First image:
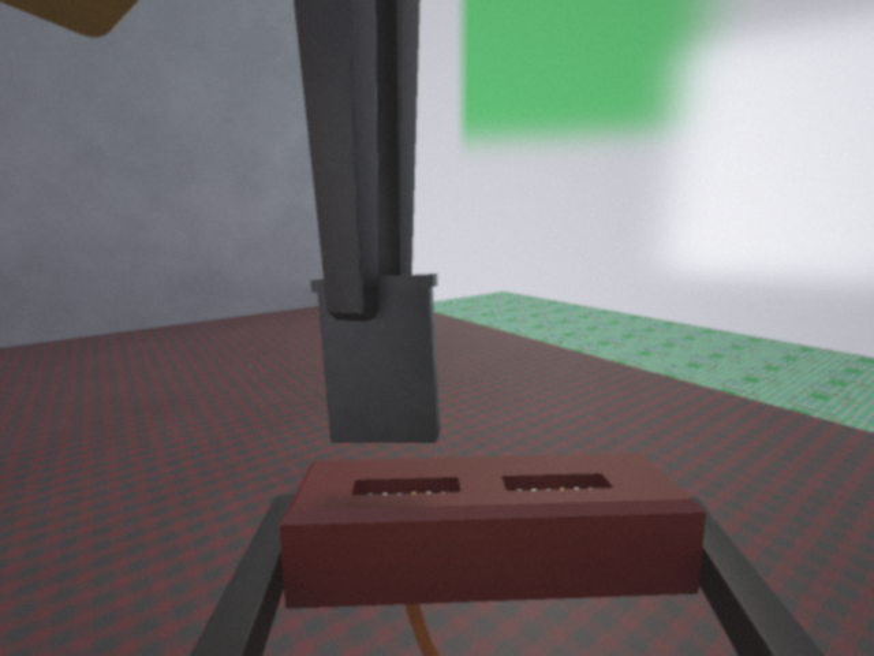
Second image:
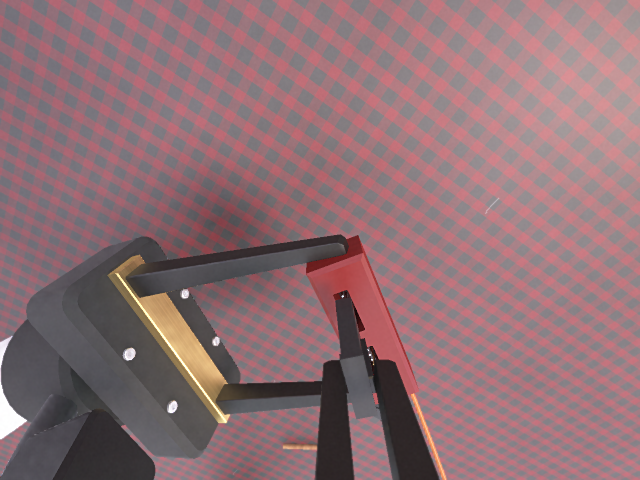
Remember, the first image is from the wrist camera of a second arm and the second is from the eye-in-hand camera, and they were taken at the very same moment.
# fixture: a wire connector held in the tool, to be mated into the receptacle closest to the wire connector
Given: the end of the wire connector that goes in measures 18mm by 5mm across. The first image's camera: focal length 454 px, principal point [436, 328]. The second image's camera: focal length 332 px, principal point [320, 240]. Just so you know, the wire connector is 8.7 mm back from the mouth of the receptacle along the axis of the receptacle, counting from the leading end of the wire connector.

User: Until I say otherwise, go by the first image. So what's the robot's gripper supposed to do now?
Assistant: Tilt the wire connector's tail end 2 degrees right, pivoting on its tip. Turn it 9 degrees counterclockwise, as seen from its tail end. Move the wire connector 3 mm right. Then slide it straight in.
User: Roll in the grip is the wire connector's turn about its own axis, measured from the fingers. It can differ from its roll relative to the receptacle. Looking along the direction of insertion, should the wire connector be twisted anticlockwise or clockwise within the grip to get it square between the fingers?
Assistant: clockwise
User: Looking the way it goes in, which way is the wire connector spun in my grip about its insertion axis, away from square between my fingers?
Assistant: Counterclockwise
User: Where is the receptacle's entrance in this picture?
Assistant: [406, 485]
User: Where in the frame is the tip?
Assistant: [386, 437]
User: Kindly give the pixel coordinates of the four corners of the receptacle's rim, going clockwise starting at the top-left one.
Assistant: [355, 479], [458, 476], [461, 492], [350, 495]
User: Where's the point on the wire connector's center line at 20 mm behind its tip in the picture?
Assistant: [378, 319]
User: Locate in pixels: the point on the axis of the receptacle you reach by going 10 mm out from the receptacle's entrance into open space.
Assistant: [405, 430]
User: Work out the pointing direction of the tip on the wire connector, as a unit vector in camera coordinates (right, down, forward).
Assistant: [0.05, 0.99, 0.14]
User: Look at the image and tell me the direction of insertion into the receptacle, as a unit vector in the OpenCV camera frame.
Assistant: [0.01, 0.99, 0.17]
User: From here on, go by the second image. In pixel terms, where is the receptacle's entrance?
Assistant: [349, 312]
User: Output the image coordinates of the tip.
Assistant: [348, 321]
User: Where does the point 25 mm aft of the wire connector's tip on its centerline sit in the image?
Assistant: [358, 382]
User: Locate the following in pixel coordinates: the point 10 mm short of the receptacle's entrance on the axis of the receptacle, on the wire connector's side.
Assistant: [352, 332]
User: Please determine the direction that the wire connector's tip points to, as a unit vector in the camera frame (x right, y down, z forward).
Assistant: [-0.02, -0.37, 0.93]
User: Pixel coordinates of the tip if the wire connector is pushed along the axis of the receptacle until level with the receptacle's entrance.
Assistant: [346, 305]
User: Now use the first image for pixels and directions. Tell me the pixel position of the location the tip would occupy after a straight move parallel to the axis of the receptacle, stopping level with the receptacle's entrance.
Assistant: [387, 485]
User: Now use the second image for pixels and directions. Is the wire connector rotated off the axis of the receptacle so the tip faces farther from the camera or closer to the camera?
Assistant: farther
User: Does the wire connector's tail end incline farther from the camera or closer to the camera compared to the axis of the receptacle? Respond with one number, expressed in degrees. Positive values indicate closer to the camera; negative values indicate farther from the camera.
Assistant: +3
